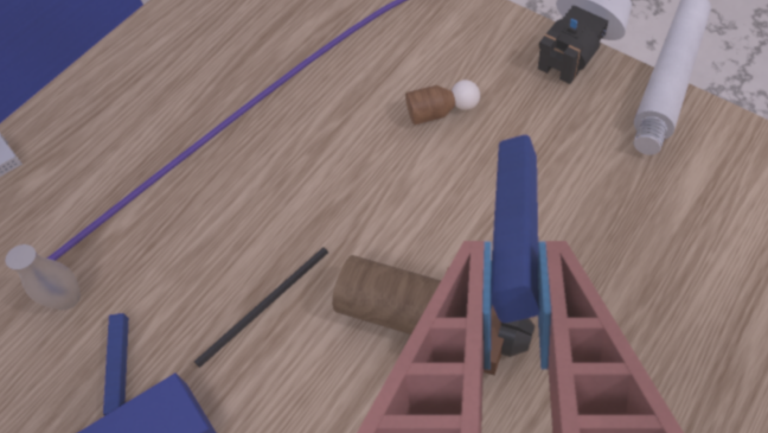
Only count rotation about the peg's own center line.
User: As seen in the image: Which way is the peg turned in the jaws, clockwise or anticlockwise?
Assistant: anticlockwise
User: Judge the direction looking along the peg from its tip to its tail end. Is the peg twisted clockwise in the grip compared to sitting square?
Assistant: yes
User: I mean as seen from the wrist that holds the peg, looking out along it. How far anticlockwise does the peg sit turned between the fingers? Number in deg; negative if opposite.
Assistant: 18
